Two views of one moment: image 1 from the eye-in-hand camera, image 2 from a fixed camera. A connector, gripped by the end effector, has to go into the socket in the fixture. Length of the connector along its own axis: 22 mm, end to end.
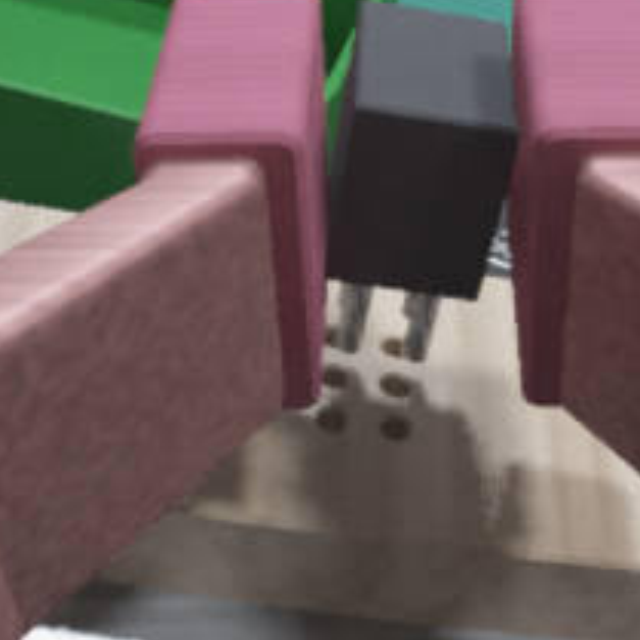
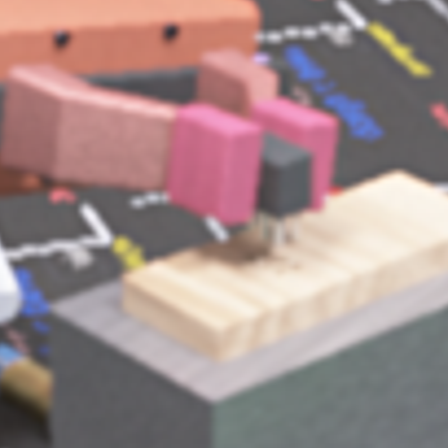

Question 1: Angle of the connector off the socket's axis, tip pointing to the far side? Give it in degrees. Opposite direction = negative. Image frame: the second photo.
0
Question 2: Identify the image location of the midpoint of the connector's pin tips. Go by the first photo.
(382, 308)
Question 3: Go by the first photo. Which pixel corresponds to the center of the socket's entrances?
(365, 380)
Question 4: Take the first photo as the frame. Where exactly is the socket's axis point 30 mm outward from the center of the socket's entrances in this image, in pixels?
(437, 55)
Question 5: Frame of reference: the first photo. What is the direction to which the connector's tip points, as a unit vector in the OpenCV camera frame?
[-0.17, 0.83, 0.53]
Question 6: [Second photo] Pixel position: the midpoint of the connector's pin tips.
(272, 233)
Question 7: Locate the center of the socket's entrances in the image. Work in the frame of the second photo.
(272, 261)
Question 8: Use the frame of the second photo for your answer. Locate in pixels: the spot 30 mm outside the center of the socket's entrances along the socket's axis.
(273, 145)
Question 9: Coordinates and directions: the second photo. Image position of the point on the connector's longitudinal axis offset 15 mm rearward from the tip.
(273, 175)
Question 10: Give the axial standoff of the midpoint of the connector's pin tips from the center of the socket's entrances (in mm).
7 mm
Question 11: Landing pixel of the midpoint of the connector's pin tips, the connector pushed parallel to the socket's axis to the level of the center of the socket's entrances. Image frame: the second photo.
(272, 261)
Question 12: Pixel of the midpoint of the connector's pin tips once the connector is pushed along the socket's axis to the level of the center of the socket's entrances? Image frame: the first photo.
(366, 380)
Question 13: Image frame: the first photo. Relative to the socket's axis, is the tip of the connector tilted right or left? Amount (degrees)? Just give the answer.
0°
